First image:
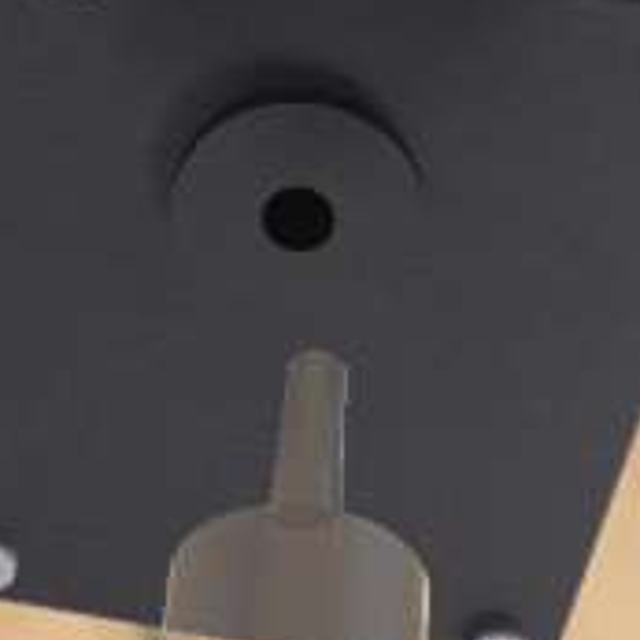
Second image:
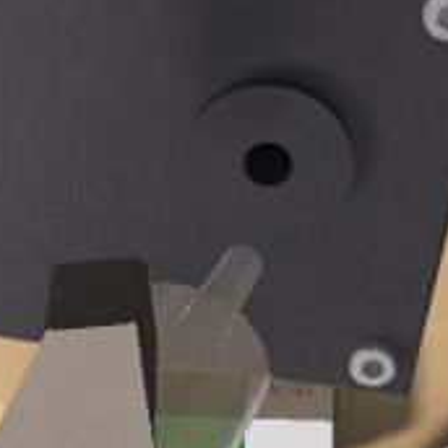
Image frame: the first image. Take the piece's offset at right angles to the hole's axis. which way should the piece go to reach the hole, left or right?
left
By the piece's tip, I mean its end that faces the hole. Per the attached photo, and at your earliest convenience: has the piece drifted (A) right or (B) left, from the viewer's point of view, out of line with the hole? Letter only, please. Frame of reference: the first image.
A
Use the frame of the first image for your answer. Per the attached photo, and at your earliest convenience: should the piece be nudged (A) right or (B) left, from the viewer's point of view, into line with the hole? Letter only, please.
B
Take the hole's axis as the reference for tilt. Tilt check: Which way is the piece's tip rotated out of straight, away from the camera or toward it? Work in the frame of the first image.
The tip is rotated 13° toward the camera.
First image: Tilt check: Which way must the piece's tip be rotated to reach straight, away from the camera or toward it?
The tip must be rotated 13° away from the camera.
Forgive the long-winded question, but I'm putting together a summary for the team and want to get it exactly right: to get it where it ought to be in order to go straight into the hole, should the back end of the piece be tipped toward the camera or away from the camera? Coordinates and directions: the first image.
Toward
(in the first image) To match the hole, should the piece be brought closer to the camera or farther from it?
Closer
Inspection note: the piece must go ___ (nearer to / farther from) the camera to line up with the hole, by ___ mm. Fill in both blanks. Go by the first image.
Nearer to, 1.4 mm
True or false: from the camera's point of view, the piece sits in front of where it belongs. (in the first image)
False
